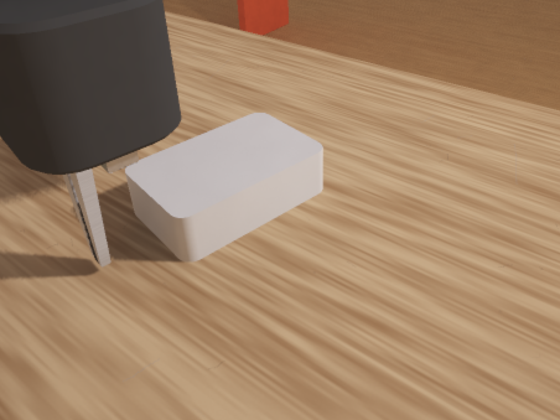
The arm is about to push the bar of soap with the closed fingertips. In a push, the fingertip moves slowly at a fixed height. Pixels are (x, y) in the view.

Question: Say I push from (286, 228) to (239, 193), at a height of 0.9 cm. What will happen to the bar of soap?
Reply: It slides along with almost no turn.
